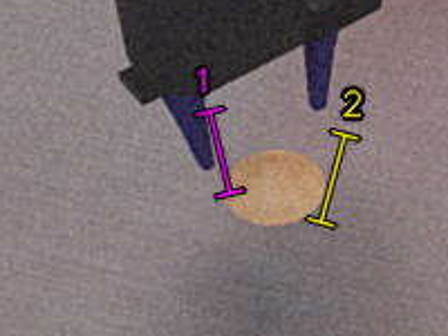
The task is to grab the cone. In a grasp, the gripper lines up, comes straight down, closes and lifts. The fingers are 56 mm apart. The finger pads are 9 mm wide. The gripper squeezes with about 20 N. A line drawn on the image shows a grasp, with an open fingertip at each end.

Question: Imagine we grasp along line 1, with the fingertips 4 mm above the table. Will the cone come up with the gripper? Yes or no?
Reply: No
